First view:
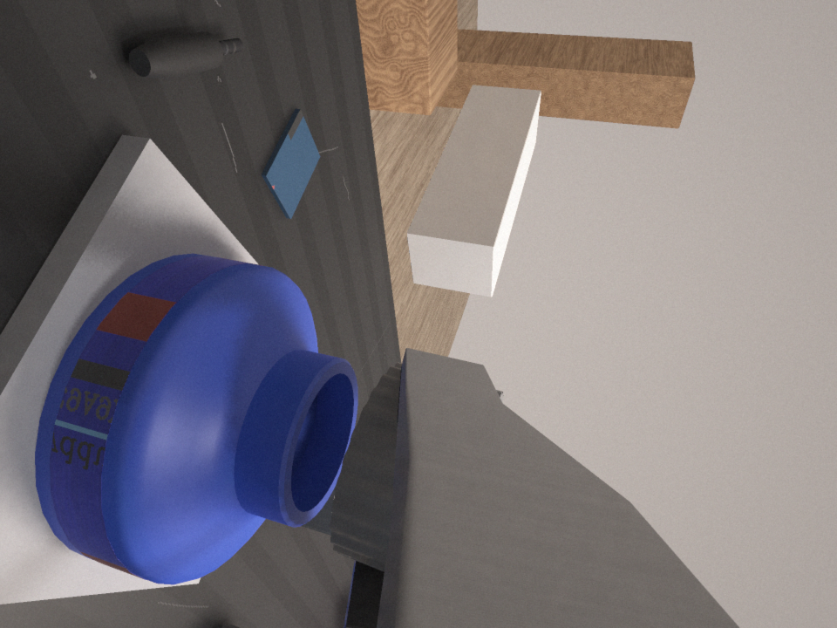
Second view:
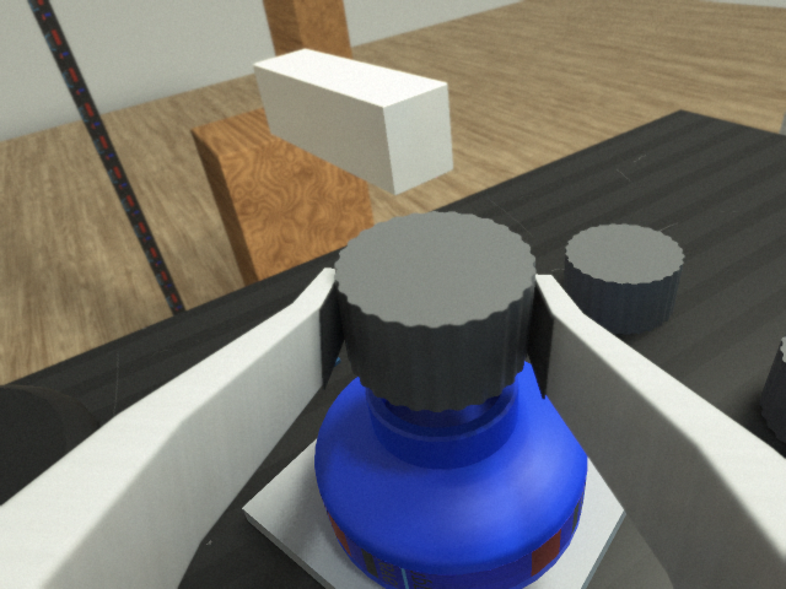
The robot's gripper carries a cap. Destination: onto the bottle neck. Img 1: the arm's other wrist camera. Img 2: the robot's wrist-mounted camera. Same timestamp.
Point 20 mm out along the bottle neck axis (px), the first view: (398, 460)
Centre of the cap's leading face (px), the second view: (436, 342)
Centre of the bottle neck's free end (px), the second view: (440, 378)

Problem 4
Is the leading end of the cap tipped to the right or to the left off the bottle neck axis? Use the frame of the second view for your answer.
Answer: Left

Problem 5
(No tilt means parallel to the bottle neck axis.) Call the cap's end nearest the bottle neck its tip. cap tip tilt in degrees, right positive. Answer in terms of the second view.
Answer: -3
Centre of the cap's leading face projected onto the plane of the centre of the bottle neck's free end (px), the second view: (440, 378)
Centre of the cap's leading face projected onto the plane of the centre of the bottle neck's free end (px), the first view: (325, 441)
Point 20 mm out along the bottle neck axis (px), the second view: (434, 324)

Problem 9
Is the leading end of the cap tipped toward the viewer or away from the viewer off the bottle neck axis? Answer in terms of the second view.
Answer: Away

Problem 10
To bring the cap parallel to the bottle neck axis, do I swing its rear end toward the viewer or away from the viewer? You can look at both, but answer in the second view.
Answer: Away
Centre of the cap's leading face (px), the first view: (375, 454)
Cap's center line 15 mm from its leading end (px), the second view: (434, 299)
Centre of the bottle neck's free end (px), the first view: (326, 440)
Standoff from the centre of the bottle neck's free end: 14 mm
